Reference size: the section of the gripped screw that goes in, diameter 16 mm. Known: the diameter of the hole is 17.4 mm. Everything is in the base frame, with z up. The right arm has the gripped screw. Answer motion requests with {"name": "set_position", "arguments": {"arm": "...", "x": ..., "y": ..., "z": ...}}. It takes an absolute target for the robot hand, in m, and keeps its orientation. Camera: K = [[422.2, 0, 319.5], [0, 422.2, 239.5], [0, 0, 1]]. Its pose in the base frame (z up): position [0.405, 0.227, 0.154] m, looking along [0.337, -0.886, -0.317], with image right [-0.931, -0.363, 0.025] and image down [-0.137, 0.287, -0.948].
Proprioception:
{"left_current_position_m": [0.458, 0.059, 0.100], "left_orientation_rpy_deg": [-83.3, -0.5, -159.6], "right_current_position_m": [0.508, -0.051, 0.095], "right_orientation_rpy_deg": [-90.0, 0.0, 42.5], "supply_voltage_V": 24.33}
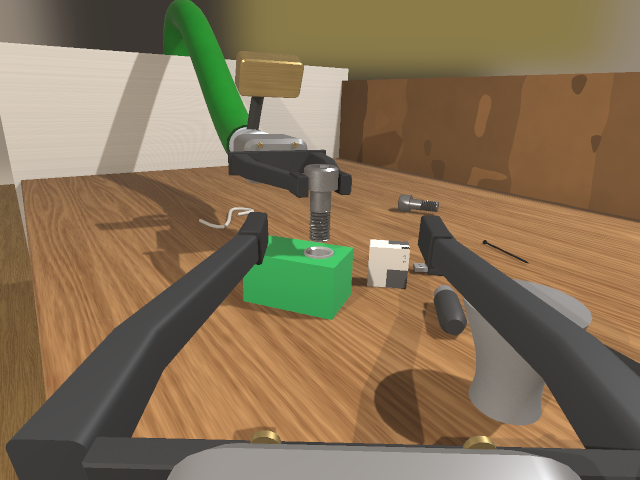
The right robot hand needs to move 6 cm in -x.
{"name": "set_position", "arguments": {"arm": "right", "x": 0.448, "y": -0.051, "z": 0.095}}

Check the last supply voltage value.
24.33 V
